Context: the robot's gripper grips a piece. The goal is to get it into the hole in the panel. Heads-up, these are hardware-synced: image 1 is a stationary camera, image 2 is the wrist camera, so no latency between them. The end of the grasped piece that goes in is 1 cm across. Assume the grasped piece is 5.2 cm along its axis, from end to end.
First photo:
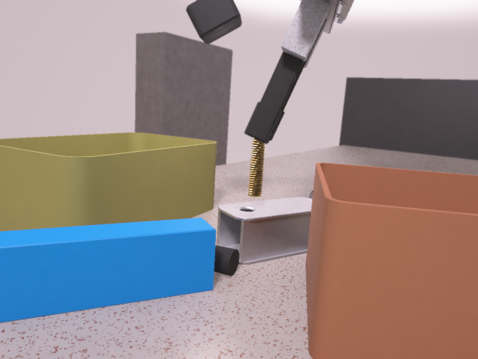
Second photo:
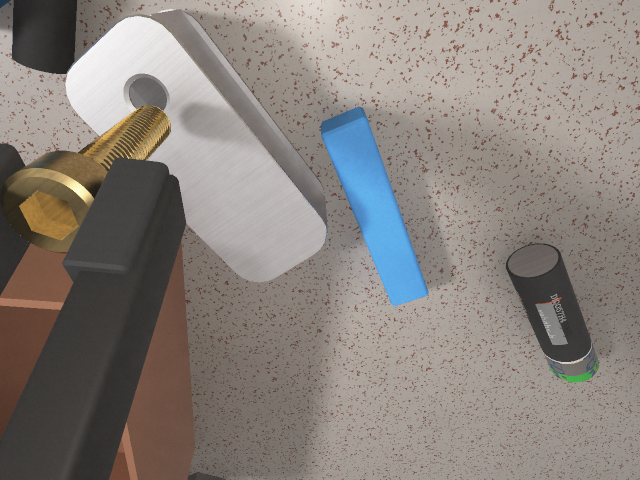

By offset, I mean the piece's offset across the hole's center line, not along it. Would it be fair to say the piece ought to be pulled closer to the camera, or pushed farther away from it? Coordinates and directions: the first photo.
pulled

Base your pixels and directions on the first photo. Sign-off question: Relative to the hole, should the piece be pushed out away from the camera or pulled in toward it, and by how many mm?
In toward the camera, 4 mm

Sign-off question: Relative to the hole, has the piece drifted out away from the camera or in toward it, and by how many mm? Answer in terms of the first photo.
Out away from the camera, 4 mm

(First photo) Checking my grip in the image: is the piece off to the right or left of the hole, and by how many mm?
Right, 5 mm

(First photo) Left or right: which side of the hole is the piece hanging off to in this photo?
right
